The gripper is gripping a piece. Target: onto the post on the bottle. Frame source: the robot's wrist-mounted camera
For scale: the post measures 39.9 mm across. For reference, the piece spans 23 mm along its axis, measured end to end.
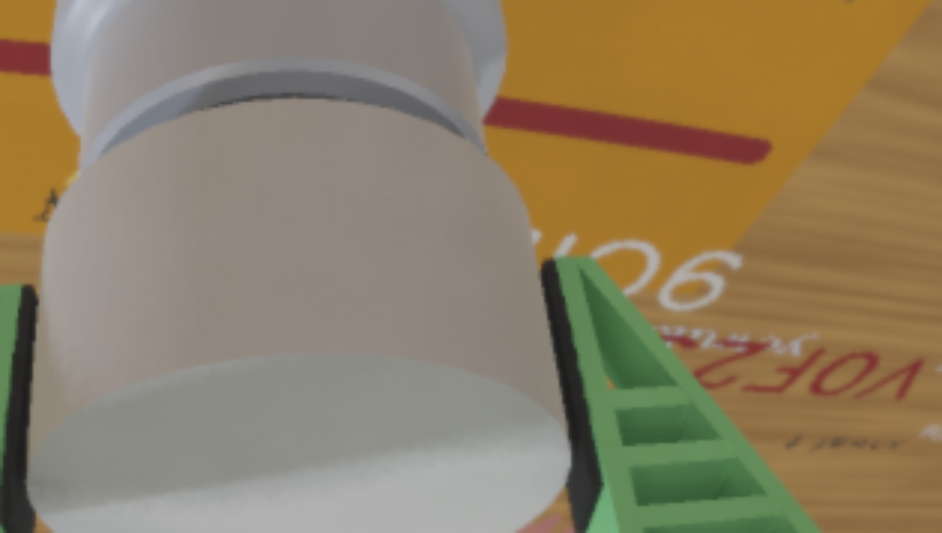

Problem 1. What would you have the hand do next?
It's lined up and straight, so slide it straight on.
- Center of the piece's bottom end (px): [288, 263]
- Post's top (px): [285, 209]
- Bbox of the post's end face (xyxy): [85, 70, 483, 317]
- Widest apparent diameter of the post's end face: 399 px
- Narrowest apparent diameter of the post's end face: 245 px
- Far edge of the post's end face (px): [290, 317]
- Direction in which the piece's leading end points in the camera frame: [-0.09, -0.85, 0.52]
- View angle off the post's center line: 53°
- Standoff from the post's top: 6.3 mm
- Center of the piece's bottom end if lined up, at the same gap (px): [287, 263]
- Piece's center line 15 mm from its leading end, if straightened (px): [295, 406]
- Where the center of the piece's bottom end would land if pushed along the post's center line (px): [285, 209]
